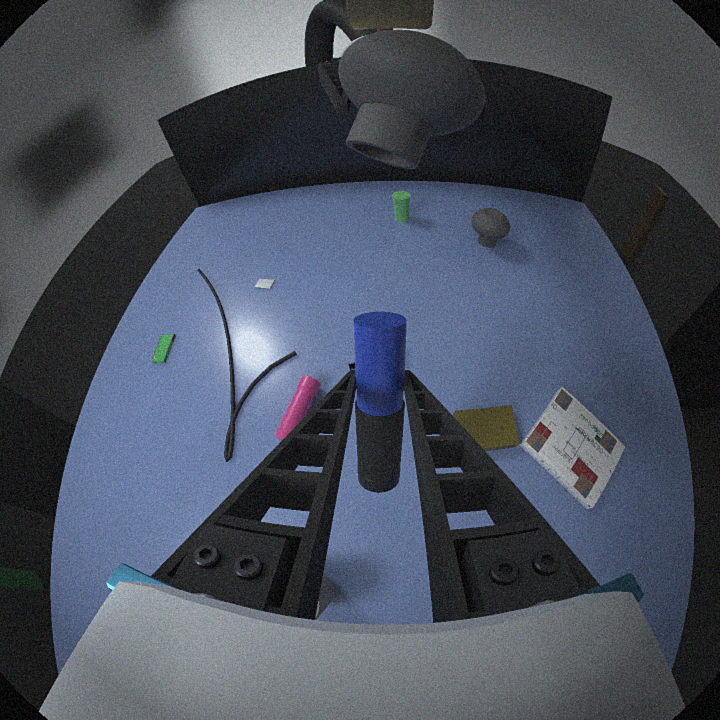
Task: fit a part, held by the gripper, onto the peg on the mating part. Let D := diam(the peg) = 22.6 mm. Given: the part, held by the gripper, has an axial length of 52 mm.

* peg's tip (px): x=380, y=319
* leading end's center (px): x=381, y=155
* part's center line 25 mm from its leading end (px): x=403, y=102
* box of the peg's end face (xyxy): [353, 311, 406, 328]
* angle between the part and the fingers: 57°
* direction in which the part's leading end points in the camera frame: [-0.34, 0.83, 0.45]
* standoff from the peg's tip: 67.7 mm
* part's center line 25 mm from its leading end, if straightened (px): x=379, y=99
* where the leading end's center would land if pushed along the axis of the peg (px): x=383, y=320
